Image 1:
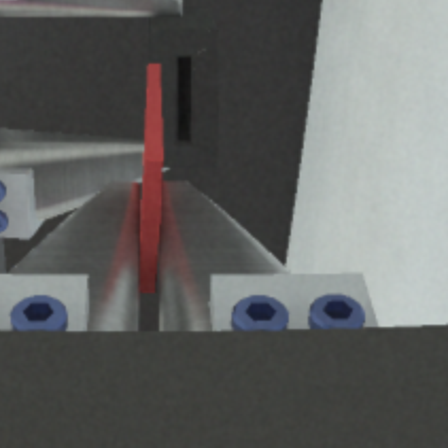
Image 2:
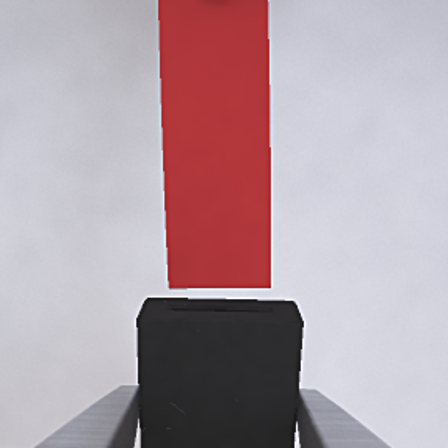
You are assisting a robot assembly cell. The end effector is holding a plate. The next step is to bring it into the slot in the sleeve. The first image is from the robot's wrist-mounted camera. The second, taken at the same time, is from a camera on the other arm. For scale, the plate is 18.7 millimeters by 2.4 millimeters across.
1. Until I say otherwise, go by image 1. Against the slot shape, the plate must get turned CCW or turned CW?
CCW

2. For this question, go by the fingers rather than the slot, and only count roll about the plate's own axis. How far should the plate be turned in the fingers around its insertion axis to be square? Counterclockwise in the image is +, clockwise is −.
3°

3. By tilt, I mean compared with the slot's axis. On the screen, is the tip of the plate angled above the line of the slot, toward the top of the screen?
No

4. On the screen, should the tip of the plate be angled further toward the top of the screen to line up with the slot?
Yes

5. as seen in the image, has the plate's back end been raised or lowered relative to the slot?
it's been raised.

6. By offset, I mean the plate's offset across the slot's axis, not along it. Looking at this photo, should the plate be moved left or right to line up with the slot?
It should be moved right.
